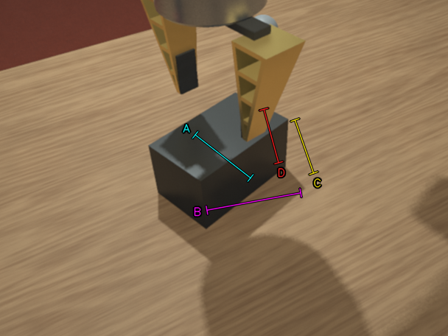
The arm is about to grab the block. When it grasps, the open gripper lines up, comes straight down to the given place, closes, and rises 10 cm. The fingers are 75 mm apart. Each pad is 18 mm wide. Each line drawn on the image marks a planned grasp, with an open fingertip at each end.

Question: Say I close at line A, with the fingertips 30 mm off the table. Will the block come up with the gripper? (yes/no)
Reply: yes
